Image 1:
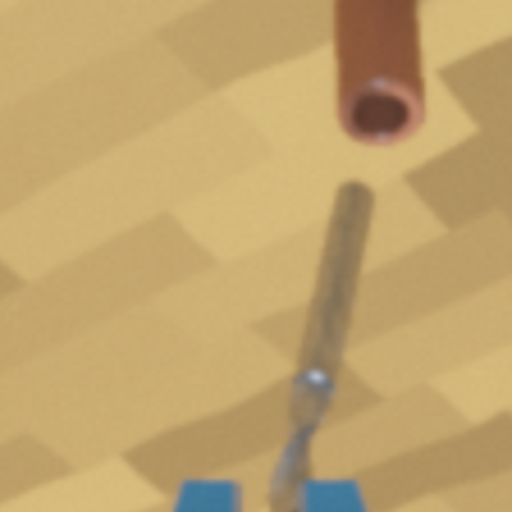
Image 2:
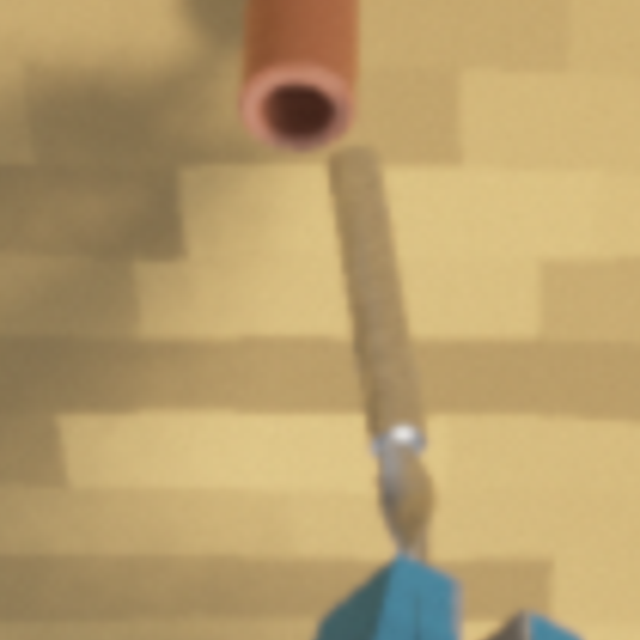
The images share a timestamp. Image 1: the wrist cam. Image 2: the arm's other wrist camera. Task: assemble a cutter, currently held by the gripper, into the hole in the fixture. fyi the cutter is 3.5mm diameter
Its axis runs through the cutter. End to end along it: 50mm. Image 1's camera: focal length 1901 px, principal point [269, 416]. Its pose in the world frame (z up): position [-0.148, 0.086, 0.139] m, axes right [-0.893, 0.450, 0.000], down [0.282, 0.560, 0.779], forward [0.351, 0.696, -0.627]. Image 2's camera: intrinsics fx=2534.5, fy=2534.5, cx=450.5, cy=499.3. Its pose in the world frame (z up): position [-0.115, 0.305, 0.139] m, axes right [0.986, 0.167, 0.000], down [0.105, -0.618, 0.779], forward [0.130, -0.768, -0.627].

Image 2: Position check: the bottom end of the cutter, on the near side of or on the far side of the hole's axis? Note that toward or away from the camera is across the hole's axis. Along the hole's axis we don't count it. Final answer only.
near side
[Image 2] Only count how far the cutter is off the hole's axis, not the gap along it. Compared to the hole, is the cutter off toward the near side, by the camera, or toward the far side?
Toward the near side, 1.7 mm.
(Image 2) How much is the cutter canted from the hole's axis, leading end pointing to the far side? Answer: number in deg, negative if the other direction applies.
-6
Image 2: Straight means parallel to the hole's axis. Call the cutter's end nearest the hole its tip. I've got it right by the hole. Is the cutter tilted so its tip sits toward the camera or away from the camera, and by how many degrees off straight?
Tip toward the camera, 6°
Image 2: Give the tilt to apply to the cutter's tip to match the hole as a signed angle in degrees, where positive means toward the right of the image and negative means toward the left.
+9°
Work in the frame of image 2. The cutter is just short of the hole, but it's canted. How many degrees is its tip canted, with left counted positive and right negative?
+9°
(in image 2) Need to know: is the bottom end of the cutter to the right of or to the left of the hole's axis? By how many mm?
right, 3.7 mm
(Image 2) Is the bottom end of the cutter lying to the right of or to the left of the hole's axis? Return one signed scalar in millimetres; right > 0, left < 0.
3.7
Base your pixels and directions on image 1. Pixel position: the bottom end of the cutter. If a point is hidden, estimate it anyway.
[356, 192]
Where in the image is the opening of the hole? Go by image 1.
[381, 116]
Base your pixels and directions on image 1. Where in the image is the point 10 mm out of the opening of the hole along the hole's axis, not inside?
[386, 197]
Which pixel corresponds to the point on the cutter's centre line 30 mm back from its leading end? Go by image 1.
[297, 463]
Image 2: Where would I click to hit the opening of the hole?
[297, 112]
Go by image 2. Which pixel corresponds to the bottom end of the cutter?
[352, 159]
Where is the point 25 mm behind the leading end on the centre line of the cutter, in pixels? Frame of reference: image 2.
[405, 485]
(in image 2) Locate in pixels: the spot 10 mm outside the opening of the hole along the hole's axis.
[291, 220]
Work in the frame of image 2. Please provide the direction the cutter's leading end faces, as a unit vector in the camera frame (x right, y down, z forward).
[-0.14, -0.83, 0.53]
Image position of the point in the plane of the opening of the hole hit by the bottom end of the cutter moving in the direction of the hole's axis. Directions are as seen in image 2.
[355, 96]
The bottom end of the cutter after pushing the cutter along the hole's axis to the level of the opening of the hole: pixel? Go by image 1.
[354, 145]
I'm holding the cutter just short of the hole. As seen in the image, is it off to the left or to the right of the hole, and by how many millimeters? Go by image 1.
To the left, 2.5 mm
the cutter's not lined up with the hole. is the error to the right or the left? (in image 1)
to the left
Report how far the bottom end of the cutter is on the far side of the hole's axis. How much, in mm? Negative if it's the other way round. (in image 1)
3.2
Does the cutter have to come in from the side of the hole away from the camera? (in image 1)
Yes
